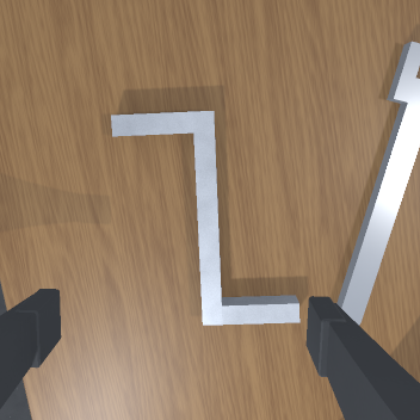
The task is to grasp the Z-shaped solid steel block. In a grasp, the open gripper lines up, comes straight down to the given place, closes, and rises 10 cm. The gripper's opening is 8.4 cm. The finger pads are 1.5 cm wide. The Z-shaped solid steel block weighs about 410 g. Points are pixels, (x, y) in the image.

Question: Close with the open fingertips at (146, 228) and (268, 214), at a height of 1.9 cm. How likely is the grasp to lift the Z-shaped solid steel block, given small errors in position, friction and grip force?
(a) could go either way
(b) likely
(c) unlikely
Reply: c
